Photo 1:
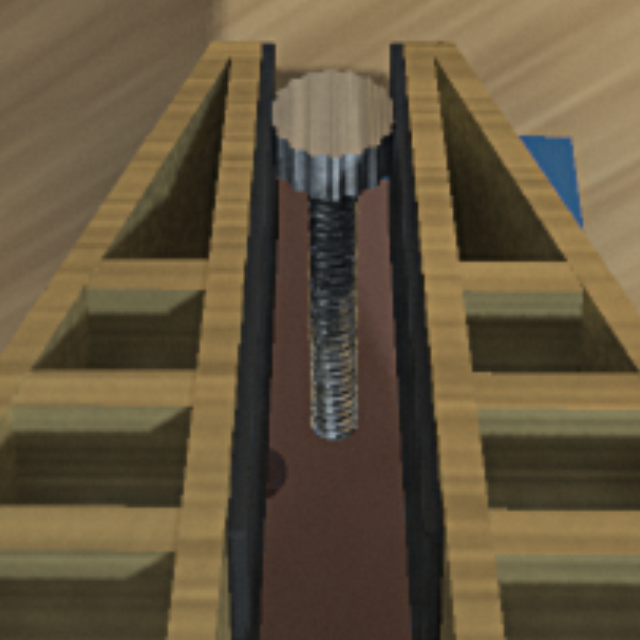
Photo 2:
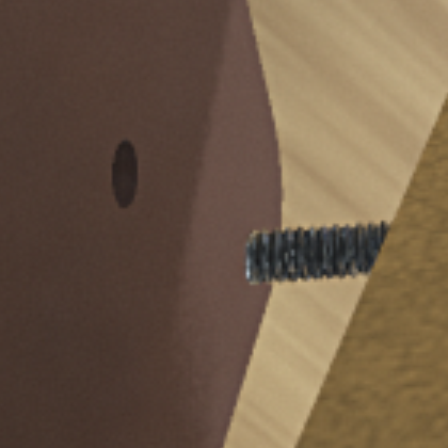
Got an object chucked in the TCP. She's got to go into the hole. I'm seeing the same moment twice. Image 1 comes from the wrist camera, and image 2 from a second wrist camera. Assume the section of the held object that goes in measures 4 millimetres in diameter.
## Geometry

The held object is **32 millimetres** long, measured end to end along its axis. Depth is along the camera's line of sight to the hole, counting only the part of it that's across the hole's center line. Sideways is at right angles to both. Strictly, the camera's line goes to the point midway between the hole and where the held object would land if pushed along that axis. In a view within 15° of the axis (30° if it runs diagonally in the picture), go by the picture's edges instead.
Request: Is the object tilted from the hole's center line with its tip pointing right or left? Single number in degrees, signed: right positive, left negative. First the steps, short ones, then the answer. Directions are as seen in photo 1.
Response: Tip at (334, 421)
30 mm back along its center line: (332, 130)
If it were straight, that would be at (316, 130)
The difference has a component of 16.5 px right
At about 13.22 px/mm, that's 16.5 / 13.22 = 1.2 mm
Its back end leans asin(1.2 / 30) = 2° that way, so its tip points left
Answer: -2
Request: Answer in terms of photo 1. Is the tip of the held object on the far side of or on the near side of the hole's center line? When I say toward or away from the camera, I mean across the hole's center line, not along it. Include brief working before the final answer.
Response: Photo 1: tip at (334, 421), hole at (258, 473)
Photo 2: tip at (250, 257), hole at (125, 173)
Let g be the gap along the axis, d the offset away from photo 1's camera, and s the offset to the right in photo 1
s ≈ 6.8 mm
In photo 1 it looks 2.8 mm out along the axis: 0.61 g + 0.79 d - 0.03 s = 2.8
In photo 2 it looks 9.2 mm out along the axis: 0.93 g + 0.27 d + 0.26 s = 9.2
Solving: g = 8.9 mm, d = -3.1 mm
Answer: Near side
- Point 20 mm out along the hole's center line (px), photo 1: (242, 297)
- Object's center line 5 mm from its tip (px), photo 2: (314, 252)
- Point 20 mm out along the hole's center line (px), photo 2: (378, 145)
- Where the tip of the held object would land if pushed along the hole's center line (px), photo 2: (138, 269)
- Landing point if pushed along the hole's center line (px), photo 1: (339, 498)
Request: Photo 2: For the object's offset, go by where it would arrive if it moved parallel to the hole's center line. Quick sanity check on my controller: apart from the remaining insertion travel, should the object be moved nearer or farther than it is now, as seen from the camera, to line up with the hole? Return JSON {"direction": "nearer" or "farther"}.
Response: {"direction": "nearer"}
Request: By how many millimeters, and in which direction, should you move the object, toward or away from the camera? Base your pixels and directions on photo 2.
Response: 2.7 mm toward the camera
